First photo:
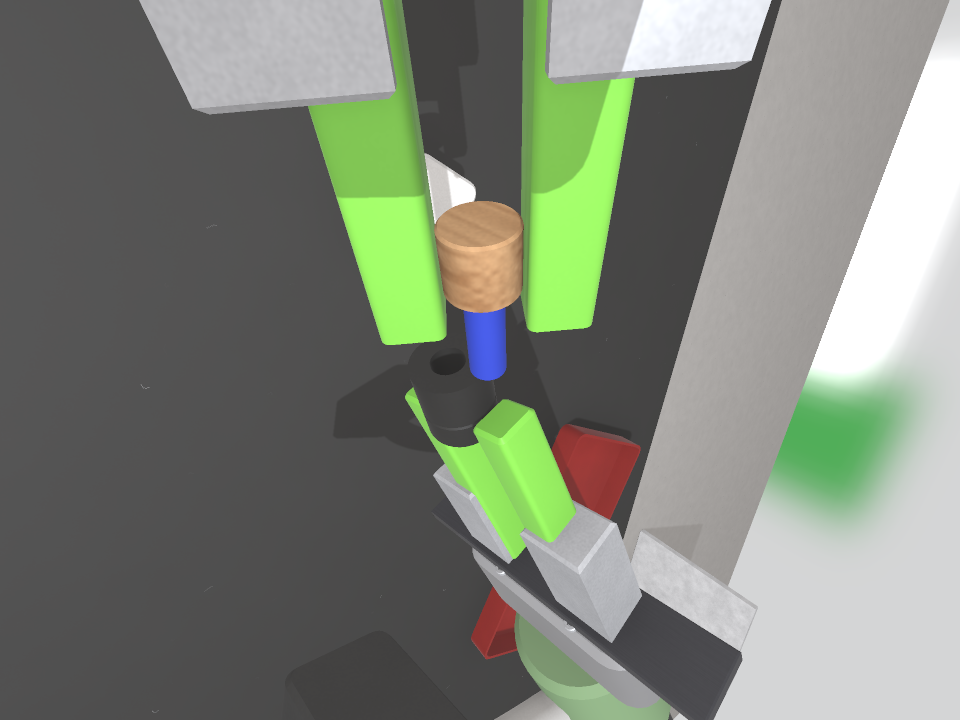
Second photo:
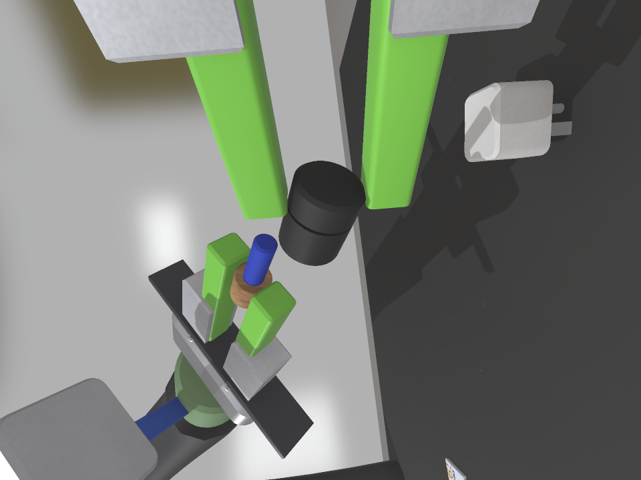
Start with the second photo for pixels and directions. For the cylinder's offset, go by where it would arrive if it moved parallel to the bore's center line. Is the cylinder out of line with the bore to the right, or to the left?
left

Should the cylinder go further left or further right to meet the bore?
right

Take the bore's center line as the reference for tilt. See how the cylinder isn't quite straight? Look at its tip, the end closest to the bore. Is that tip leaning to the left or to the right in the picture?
Right

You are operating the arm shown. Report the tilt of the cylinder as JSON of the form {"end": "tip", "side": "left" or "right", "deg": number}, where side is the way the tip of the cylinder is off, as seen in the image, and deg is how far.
{"end": "tip", "side": "right", "deg": 5}

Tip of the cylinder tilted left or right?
Right
